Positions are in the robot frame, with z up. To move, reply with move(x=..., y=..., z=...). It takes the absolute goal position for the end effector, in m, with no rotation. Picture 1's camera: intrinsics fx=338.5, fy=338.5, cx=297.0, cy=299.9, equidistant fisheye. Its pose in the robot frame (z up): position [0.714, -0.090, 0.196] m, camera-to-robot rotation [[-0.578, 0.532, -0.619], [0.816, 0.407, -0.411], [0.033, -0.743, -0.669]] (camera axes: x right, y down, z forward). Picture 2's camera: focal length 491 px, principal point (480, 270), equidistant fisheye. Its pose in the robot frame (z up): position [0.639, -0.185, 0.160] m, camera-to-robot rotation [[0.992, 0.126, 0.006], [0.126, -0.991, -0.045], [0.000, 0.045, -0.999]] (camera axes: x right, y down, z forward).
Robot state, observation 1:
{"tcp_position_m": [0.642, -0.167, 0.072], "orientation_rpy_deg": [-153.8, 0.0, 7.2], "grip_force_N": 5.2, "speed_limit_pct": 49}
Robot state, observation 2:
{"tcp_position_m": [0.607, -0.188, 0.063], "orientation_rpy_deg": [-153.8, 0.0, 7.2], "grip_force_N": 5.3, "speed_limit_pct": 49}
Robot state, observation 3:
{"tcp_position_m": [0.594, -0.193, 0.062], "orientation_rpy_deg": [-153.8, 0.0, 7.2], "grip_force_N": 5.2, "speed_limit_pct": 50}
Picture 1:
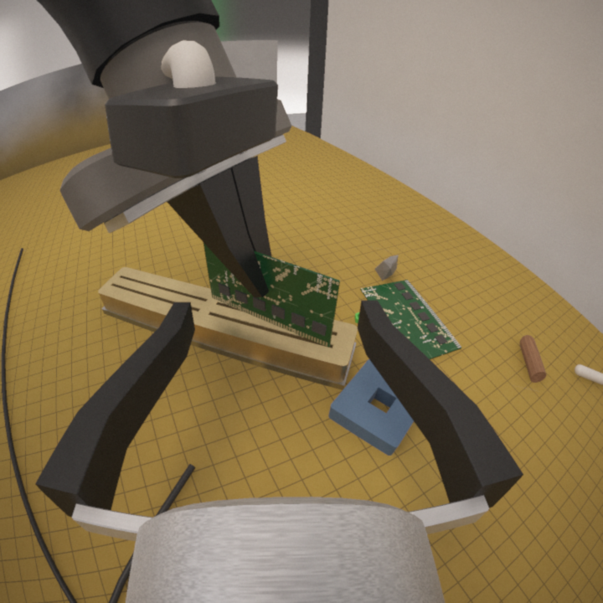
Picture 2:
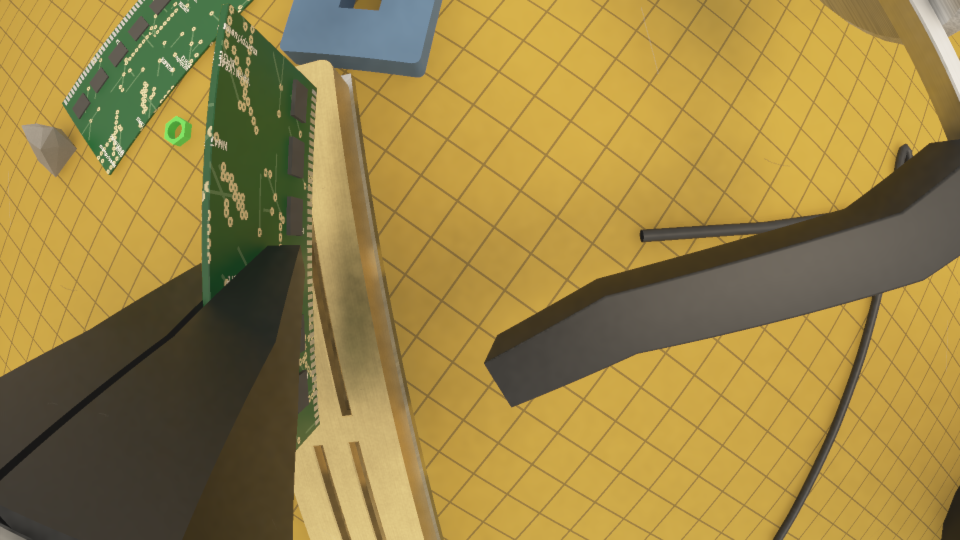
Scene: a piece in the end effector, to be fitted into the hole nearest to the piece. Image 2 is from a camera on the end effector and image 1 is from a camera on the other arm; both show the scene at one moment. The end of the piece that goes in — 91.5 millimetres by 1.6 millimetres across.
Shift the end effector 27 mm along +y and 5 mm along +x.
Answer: move(x=0.599, y=-0.166, z=0.062)
